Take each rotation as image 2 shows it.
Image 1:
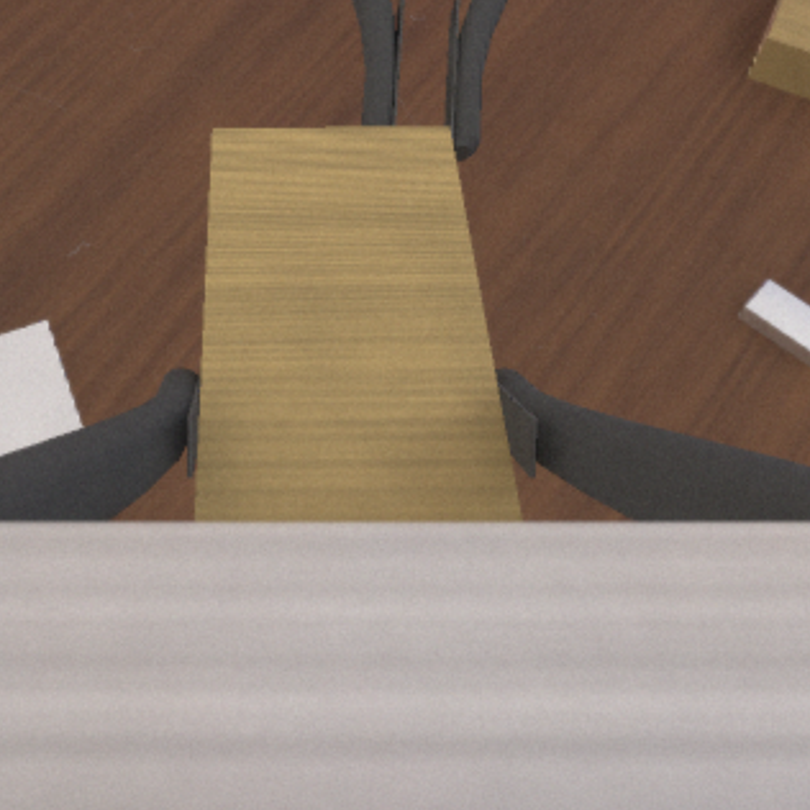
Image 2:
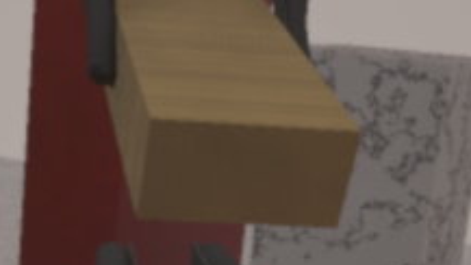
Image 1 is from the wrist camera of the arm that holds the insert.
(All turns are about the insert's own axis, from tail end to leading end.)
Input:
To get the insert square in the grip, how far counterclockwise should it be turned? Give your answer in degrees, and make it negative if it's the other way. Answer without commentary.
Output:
+0.7
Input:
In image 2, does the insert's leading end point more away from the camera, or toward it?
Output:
toward
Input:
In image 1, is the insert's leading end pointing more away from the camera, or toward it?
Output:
away
